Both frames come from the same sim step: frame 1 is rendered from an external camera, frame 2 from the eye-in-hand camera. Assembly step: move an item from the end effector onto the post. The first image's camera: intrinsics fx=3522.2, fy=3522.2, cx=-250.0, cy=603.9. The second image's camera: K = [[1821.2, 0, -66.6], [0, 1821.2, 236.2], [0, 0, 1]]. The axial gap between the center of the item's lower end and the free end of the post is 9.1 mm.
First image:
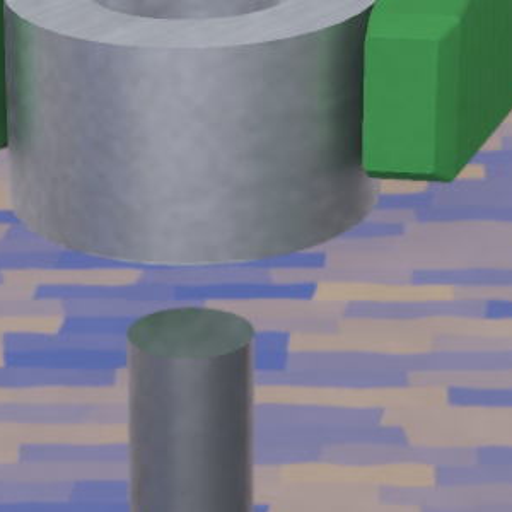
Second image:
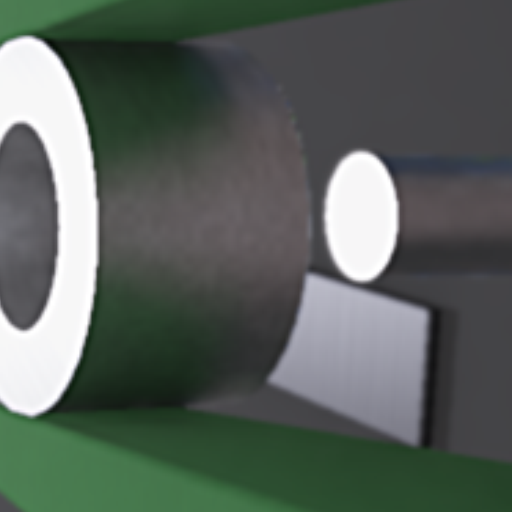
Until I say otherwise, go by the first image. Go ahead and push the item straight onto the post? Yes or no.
Yes. It's lined up and straight, so push it straight on.

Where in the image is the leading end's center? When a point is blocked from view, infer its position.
(193, 195)

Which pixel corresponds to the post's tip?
(190, 332)

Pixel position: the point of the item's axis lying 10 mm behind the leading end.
(192, 32)

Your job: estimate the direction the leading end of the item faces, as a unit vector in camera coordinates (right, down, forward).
[0.06, 0.88, 0.47]

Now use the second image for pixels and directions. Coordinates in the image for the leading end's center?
(220, 224)

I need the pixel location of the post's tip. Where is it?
(360, 216)

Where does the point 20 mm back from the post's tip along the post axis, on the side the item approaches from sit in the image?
(57, 219)

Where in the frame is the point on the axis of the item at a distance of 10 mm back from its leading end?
(66, 225)

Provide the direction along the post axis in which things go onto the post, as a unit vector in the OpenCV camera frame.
[0.95, -0.01, 0.32]

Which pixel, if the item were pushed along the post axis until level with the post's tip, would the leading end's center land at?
(354, 222)

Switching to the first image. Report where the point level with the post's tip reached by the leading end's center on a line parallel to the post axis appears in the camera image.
(193, 338)

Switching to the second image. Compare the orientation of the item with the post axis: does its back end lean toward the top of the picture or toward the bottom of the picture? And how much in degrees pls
0 degrees
